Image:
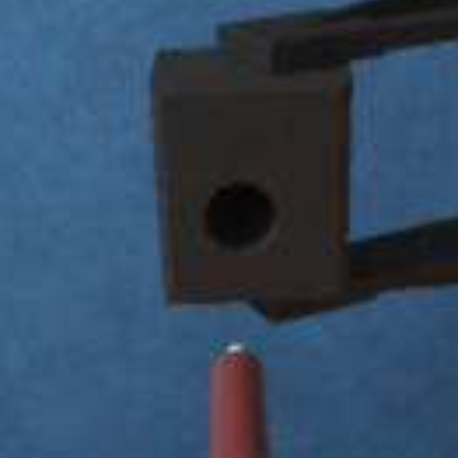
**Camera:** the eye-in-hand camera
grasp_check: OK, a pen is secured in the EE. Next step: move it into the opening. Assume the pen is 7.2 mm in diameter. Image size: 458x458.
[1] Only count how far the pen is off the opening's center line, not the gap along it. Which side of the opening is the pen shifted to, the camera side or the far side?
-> The camera side, 4.9 mm.
